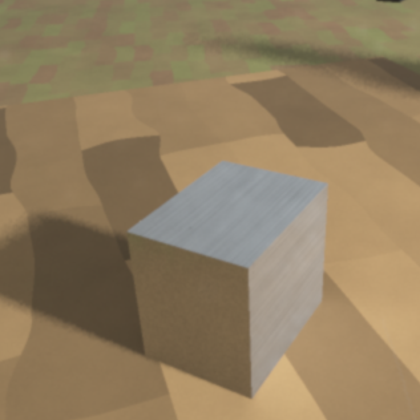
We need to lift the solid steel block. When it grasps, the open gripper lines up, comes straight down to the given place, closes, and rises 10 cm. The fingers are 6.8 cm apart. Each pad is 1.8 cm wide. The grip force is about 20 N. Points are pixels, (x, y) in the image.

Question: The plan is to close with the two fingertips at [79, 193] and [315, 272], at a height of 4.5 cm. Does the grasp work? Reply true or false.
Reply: false
